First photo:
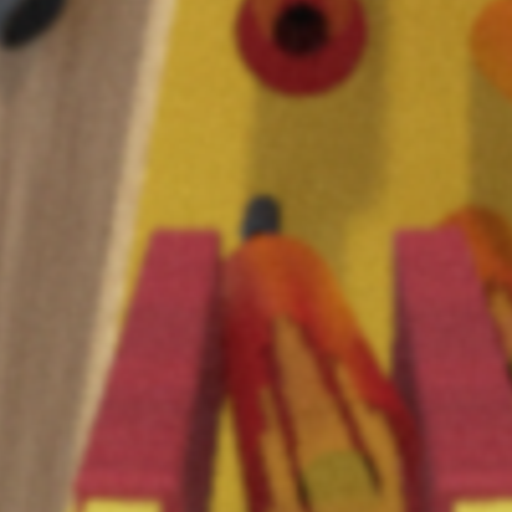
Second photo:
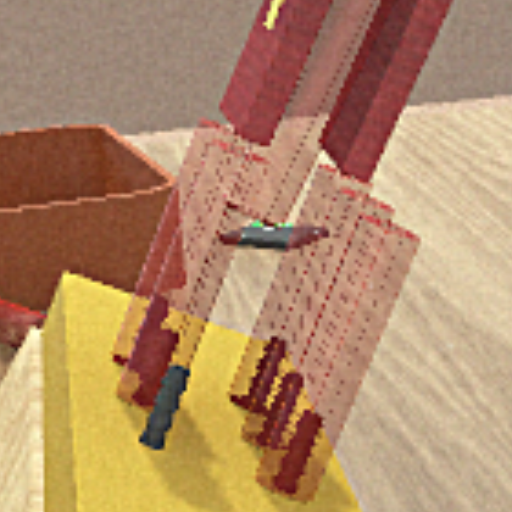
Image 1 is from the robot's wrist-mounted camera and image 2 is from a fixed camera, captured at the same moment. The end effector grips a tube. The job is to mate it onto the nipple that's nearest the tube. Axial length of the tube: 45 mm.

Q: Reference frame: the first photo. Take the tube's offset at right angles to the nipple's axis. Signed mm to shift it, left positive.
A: 2 mm

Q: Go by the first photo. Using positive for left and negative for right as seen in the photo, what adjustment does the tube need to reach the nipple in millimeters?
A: +2 mm

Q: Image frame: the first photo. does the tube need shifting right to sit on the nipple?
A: no

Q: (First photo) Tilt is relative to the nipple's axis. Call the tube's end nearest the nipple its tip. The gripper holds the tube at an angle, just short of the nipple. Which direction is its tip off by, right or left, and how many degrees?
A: Left, 6 degrees

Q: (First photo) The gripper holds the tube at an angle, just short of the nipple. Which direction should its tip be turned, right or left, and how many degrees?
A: Right, 6 degrees
